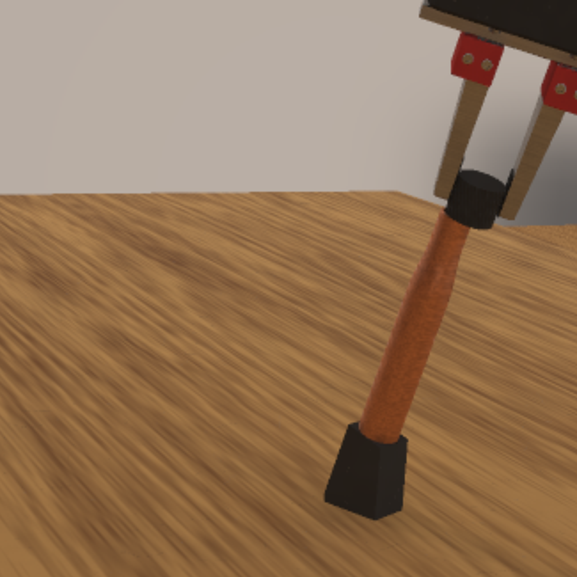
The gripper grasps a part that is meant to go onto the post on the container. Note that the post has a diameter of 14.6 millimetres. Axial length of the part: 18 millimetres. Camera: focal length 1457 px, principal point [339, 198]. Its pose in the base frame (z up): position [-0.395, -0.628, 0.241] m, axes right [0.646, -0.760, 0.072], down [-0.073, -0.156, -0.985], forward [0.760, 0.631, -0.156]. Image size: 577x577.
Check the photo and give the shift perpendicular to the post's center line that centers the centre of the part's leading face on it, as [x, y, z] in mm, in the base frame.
[-2.1, 4.6, 1.4]

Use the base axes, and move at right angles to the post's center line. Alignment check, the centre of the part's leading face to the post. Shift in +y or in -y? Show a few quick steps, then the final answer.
Move right ≈ -5.2 mm, along [0.52, -0.82, -0.25]
Move away from the camera ≈ 0.7 mm, along [0.86, 0.49, 0.15]
y: -5.2 × -0.82 + 0.7 × 0.49 = 4.6 mm
Answer: +y

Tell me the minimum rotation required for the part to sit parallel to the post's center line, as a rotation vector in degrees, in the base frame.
[-1, 1, 0]

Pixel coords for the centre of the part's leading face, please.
[468, 217]

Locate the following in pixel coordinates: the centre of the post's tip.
[457, 214]

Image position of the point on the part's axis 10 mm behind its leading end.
[476, 196]

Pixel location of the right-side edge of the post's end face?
[473, 220]

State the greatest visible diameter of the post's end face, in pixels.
34

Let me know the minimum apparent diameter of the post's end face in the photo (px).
11

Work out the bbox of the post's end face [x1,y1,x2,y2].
[440, 206, 473, 222]

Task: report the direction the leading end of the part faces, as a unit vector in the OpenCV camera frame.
[-0.29, 0.88, 0.36]

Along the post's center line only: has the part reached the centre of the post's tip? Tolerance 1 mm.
yes

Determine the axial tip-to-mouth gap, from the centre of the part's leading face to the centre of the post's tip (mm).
0.4

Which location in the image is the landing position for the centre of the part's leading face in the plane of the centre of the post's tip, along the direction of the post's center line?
[468, 218]
